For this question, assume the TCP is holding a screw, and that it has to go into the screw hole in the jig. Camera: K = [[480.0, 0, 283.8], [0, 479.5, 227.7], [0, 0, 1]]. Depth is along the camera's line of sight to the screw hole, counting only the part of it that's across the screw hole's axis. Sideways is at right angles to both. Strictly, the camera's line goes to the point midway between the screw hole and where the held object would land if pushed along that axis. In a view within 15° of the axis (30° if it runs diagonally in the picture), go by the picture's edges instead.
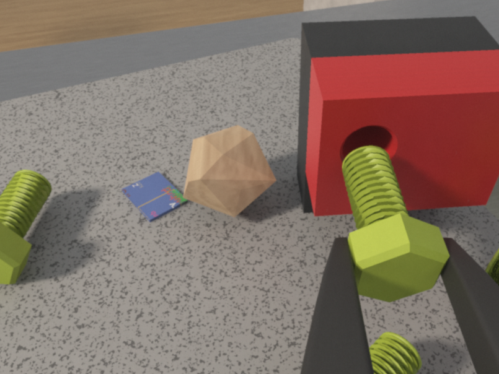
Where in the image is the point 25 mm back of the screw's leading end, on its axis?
(378, 208)
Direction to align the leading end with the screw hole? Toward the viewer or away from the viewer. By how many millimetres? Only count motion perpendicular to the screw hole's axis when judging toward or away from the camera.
4 mm toward
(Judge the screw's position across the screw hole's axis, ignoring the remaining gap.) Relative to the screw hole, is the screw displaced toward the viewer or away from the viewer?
Away from the viewer
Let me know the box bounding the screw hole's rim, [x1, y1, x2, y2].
[343, 127, 394, 169]
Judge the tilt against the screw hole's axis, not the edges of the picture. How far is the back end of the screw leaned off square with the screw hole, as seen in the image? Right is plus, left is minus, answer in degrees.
-2°
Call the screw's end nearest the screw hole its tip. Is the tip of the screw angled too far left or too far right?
Too far right
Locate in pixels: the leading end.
(365, 162)
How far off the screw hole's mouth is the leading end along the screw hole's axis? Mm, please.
3 mm
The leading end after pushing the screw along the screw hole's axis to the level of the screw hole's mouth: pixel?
(363, 158)
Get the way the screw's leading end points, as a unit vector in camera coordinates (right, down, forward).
[-0.10, -0.78, 0.62]
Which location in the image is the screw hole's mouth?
(368, 149)
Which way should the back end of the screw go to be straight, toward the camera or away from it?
Toward the camera, by 4°.
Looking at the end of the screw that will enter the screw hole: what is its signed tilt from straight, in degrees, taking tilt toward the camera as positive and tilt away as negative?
4°
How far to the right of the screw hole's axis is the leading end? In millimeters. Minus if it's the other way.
-3
